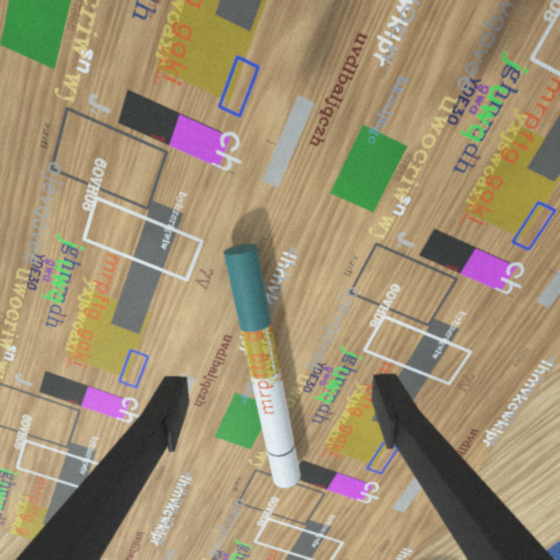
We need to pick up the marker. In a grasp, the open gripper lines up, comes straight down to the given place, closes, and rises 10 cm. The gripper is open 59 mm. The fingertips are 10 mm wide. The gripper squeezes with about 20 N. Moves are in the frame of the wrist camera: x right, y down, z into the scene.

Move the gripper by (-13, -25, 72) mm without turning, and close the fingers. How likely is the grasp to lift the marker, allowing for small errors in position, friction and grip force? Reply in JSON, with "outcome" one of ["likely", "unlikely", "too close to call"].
{"outcome": "too close to call"}

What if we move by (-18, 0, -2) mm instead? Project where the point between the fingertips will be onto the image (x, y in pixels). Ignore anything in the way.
(223, 390)

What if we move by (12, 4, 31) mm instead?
(310, 378)

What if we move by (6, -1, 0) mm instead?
(297, 386)

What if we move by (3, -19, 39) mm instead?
(286, 318)

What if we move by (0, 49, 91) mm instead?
(280, 439)

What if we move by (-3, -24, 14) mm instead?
(273, 310)

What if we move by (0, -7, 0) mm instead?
(280, 365)
